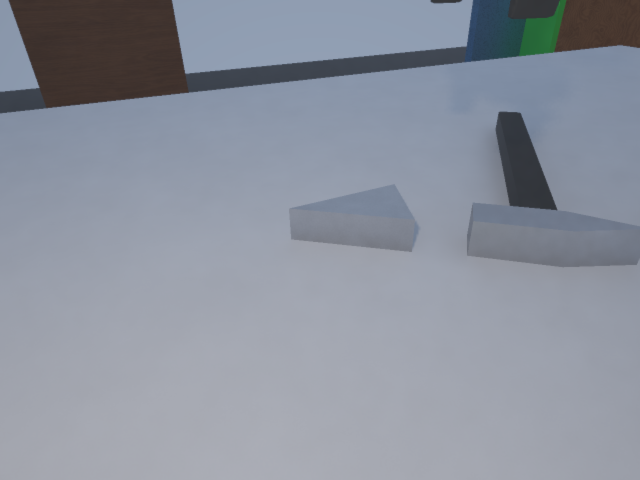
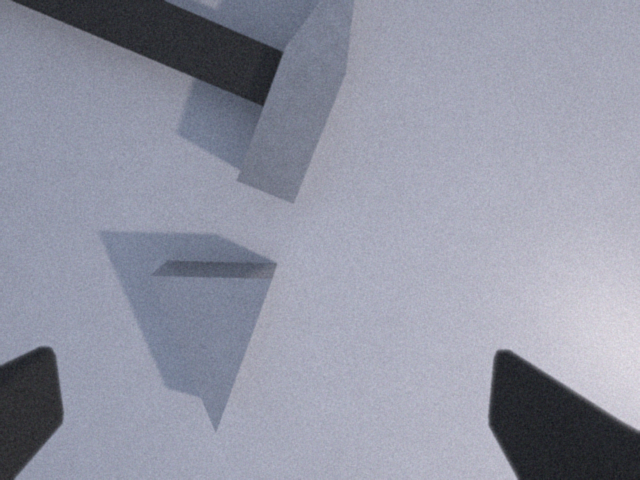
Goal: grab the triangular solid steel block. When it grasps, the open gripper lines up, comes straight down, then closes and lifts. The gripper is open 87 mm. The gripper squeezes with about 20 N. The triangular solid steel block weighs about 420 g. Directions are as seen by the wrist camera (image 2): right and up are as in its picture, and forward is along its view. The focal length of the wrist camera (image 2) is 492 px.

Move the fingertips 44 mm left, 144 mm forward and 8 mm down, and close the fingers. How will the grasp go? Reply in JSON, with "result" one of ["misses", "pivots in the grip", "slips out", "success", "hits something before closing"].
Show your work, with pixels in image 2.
Open fingertips: (125, 316) and (301, 317)
Their height above the table: 7 mm
Way in: clear.
The fingers overlap it by 17 mm from their tips.
Width at the pads: 41 mm
Once gripped, the pads press on it about 20° from head-on.
Weight: about 420 g
Center of mass: (218, 321), 1 mm horizontally from the middle of where it's gripped
The pads can hold that.
Answer: {"result": "success"}
